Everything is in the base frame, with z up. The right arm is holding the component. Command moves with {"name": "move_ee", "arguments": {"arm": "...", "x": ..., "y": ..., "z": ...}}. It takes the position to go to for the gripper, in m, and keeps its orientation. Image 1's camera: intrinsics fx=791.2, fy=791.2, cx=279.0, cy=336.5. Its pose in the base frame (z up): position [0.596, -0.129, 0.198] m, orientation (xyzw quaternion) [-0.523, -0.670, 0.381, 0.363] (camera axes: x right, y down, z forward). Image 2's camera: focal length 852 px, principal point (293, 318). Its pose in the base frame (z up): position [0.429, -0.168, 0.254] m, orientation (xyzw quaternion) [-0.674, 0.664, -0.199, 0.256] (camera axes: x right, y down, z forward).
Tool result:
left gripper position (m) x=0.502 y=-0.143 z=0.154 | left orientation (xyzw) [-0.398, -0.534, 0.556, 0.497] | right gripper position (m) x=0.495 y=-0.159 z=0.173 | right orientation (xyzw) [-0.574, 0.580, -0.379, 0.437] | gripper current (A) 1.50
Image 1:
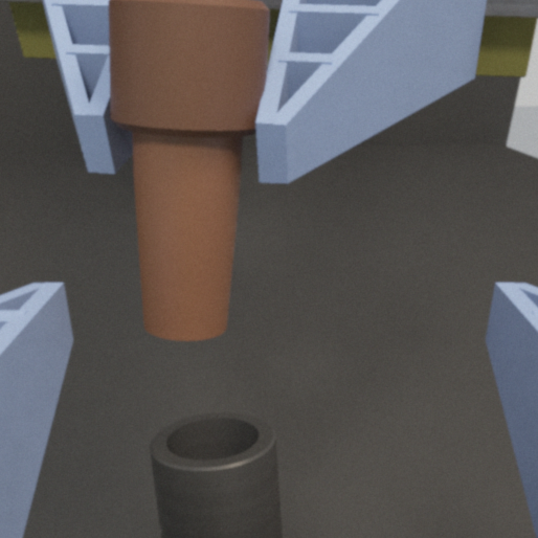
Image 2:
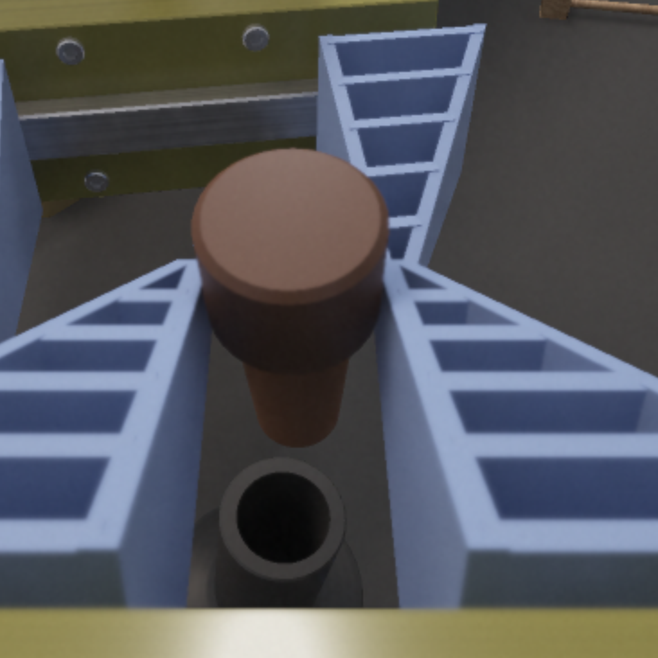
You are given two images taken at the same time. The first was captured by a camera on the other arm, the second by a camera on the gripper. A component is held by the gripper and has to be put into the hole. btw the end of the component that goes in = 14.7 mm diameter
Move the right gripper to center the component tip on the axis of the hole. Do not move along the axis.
{"name": "move_ee", "arguments": {"arm": "right", "x": 0.487, "y": -0.159, "z": 0.172}}
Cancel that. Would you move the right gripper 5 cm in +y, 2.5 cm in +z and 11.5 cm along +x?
{"name": "move_ee", "arguments": {"arm": "right", "x": 0.610, "y": -0.109, "z": 0.198}}
